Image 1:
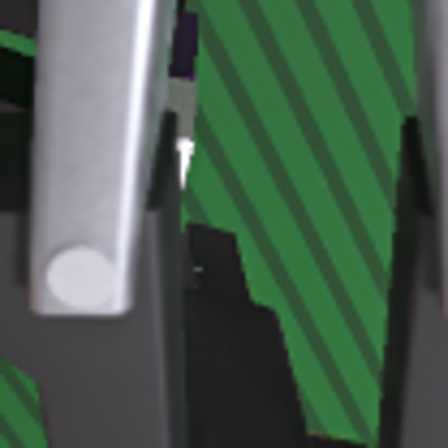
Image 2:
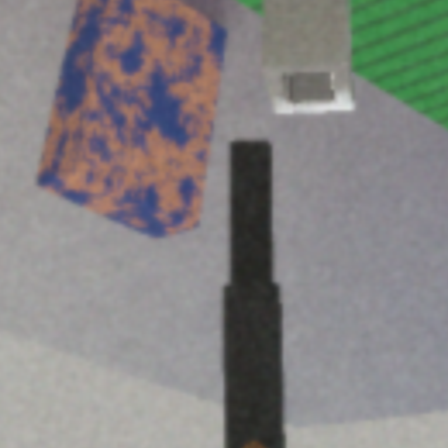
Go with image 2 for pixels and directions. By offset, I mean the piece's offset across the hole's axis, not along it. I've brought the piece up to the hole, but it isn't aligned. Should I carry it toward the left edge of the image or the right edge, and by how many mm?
The right edge, 6.1 mm

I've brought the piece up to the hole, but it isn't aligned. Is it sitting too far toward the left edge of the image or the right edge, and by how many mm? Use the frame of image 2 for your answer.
The left edge, 6.1 mm

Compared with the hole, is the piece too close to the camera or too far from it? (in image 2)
Too far

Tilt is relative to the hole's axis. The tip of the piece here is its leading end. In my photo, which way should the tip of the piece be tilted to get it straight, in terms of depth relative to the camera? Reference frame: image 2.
Away from the camera

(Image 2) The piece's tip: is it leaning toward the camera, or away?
toward

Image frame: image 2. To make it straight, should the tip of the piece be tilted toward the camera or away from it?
The tip should be tilted 6° away from the camera.
